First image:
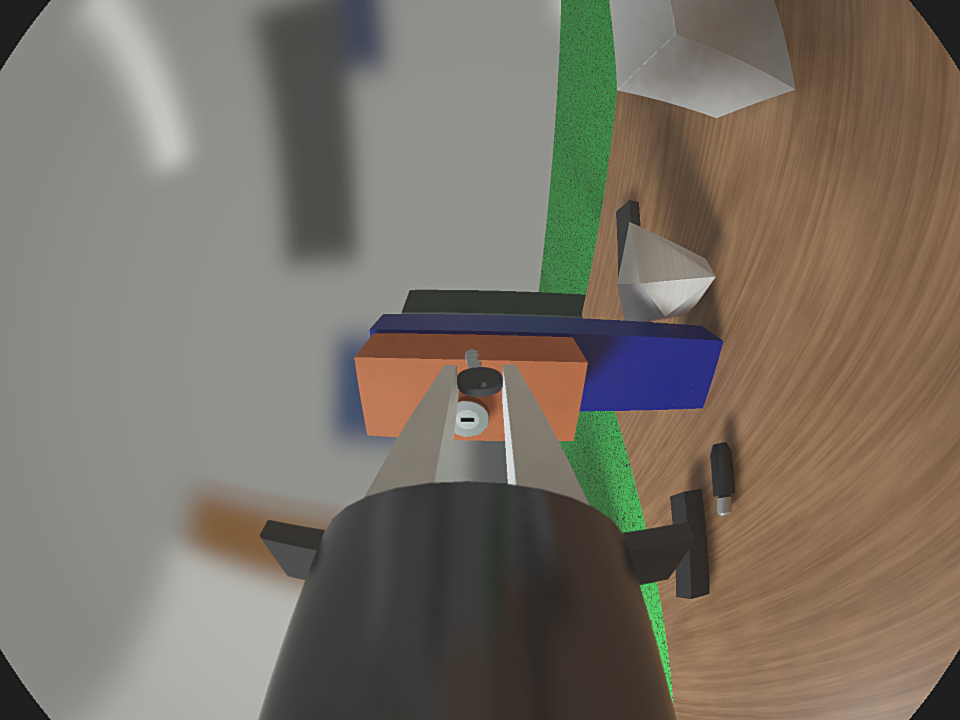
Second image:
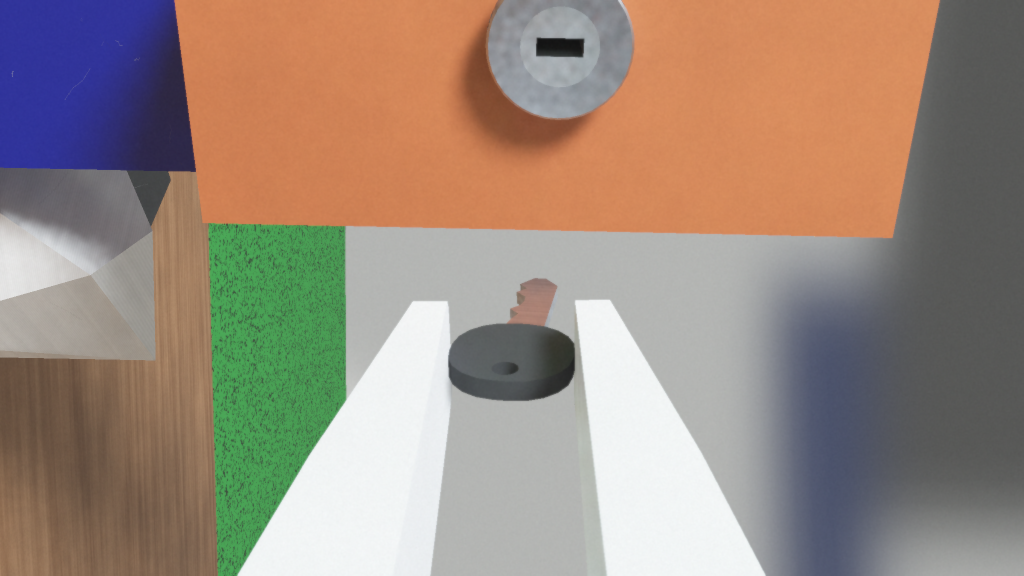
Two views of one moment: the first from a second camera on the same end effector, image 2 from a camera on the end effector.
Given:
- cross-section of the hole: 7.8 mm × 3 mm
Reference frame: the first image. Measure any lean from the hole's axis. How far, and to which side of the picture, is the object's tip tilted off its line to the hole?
9° to the left
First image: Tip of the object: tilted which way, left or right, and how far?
9° to the left
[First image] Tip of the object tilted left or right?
Left
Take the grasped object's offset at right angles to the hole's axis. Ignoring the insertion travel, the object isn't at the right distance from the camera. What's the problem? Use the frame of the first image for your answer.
It's too close to the camera.
